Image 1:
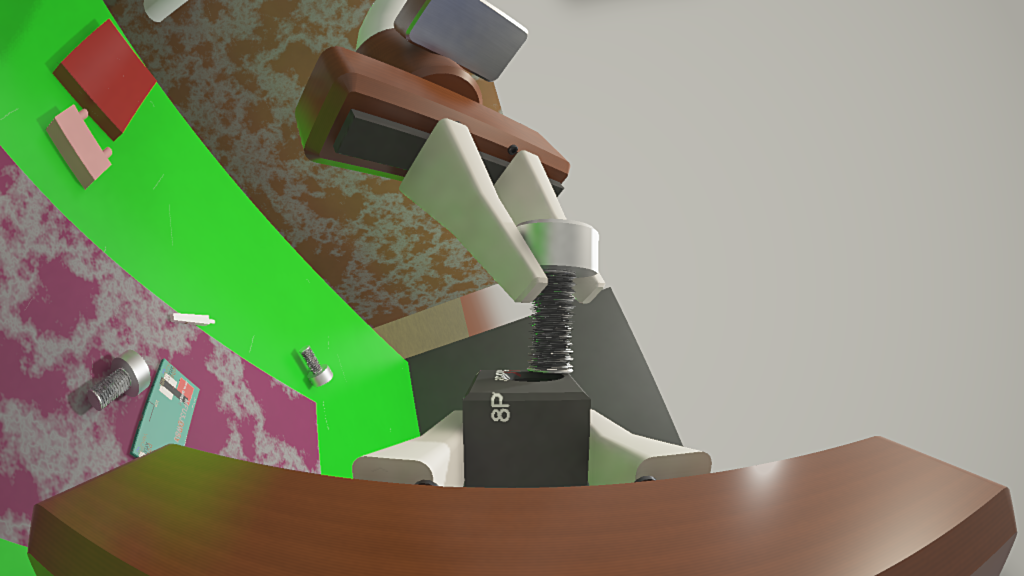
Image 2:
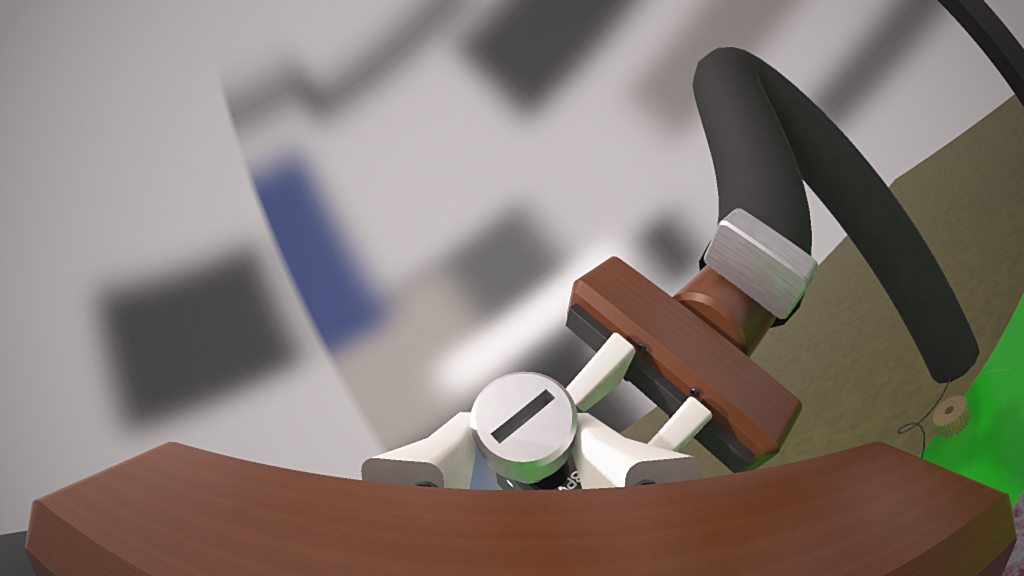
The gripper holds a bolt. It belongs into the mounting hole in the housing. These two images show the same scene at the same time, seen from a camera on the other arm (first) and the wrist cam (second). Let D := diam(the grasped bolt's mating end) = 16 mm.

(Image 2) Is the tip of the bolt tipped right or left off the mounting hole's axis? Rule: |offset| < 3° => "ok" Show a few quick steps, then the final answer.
Tip at (529, 464)
30 mm back along its center line: (526, 438)
If it were straight, that would be at (533, 438)
The difference has a component of 6.6 px left
At about 3.13 px/mm, that's 6.6 / 3.13 = 2.1 mm
Its back end leans asin(2.1 / 30) = 4° that way, so its tip points right
So: Right

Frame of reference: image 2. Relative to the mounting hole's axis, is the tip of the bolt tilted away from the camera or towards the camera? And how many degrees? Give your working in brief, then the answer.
Tip at (529, 464)
30 mm back along its center line: (526, 438)
If it were straight, that would be at (533, 438)
The difference has a component of 1.9 px towards the camera
At about 2.88 px/mm, that's 1.9 / 2.88 = 0.7 mm
Its back end leans asin(0.7 / 30) = 1° that way, so its tip points away from the camera
So: 1° away

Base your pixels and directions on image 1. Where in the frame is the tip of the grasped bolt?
(549, 371)

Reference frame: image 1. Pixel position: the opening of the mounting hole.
(533, 376)

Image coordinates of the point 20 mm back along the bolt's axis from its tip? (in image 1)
(552, 312)

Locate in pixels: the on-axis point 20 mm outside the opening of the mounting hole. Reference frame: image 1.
(533, 315)

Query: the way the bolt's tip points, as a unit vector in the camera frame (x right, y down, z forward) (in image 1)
[-0.04, 0.99, -0.10]

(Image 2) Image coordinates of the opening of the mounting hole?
(548, 468)

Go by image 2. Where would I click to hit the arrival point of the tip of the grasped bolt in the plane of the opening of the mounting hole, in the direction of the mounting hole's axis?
(529, 465)

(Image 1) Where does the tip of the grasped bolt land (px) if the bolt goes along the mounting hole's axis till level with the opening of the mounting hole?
(549, 373)

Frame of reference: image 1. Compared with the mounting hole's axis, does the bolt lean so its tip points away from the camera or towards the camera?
Towards

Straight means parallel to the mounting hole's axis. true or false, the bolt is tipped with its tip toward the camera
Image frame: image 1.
true

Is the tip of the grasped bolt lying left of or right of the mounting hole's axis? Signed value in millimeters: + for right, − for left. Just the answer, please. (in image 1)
5.5

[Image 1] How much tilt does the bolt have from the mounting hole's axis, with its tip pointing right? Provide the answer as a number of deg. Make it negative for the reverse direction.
-2
